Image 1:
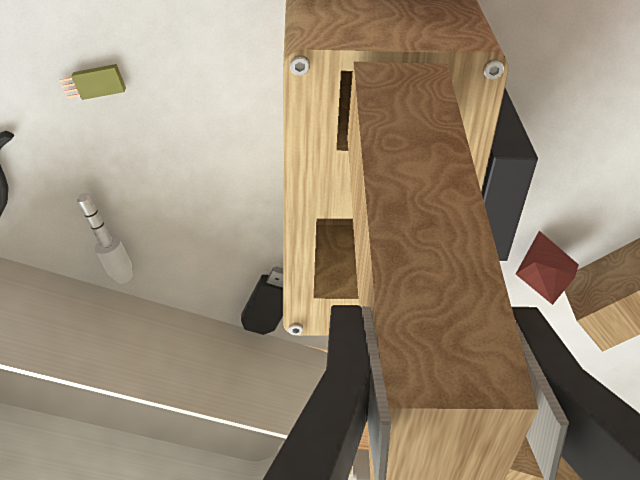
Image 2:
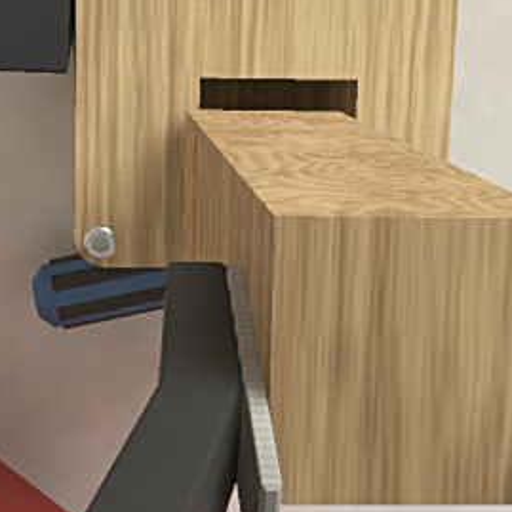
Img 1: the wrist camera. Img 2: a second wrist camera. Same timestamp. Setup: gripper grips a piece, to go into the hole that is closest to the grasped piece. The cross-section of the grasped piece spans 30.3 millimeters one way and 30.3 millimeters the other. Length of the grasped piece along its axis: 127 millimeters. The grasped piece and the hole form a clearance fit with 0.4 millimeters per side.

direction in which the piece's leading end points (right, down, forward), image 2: [-0.04, -0.11, 0.99]
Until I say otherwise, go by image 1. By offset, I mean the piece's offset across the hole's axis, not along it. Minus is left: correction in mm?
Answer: -4.6 mm
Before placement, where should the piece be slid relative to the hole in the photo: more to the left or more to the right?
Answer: It should be slid more to the left.
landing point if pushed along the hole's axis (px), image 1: (394, 98)
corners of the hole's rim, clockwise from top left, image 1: (340, 70), (434, 72), (422, 152), (336, 150)
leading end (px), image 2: (260, 187)
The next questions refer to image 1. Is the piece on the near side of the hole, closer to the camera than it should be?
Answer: Yes
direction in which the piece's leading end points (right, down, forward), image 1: [-0.01, -0.71, 0.70]
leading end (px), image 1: (395, 102)
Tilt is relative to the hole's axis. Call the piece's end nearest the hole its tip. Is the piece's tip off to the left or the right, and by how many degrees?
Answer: The right, 2°
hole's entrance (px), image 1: (383, 113)
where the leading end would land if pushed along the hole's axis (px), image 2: (259, 184)
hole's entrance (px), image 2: (276, 156)
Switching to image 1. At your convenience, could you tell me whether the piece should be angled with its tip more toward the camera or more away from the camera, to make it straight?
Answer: Away
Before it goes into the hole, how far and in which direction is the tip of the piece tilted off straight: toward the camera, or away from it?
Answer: 5° toward the camera
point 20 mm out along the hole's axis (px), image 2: (290, 179)
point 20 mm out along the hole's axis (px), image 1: (389, 144)
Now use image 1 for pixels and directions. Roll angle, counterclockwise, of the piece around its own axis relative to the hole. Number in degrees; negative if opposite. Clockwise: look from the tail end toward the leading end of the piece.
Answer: 0
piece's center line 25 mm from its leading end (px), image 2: (278, 207)
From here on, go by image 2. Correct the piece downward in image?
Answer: No
